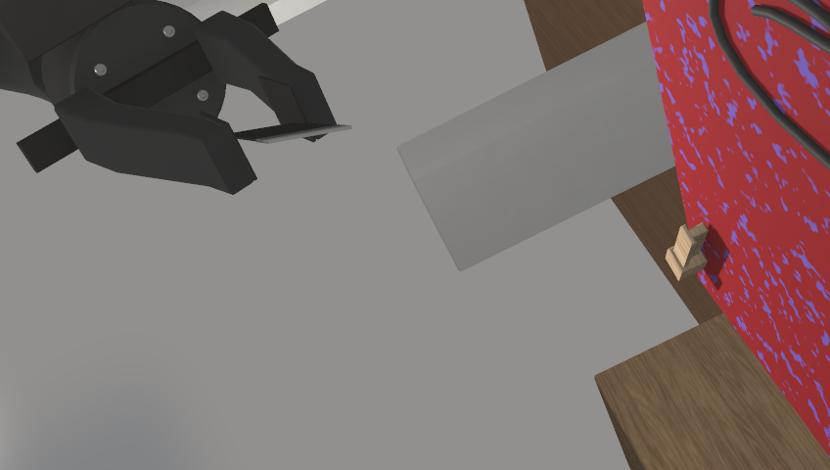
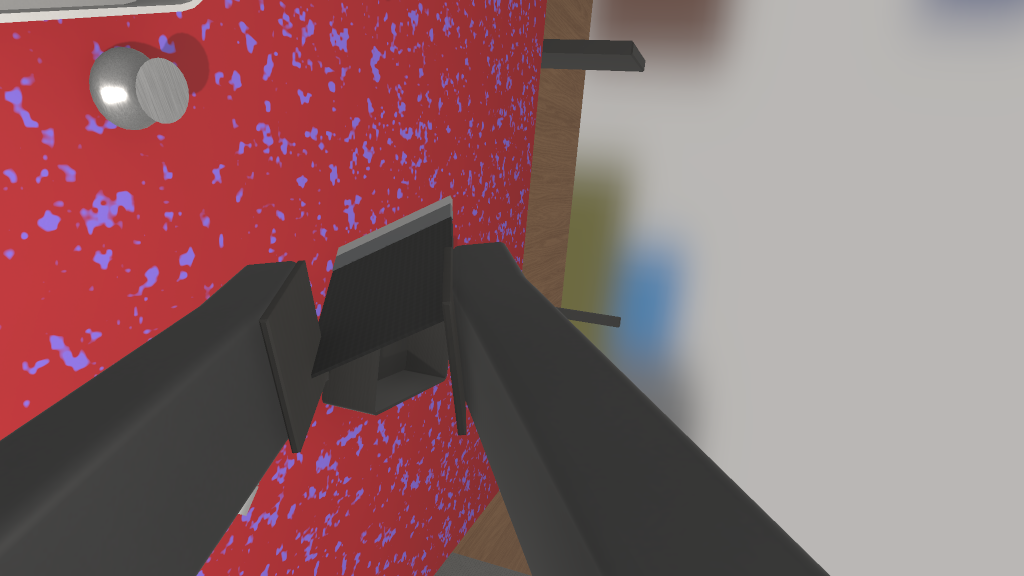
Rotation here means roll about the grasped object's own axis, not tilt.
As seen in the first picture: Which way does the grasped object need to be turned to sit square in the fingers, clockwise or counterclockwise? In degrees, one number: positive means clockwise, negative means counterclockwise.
-21.5
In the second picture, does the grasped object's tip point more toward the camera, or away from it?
Away
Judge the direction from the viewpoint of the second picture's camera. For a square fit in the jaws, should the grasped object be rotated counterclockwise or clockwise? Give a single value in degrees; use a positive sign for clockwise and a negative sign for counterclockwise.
+21.5
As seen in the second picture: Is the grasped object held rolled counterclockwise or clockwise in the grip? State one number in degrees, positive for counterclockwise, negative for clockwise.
+21.5
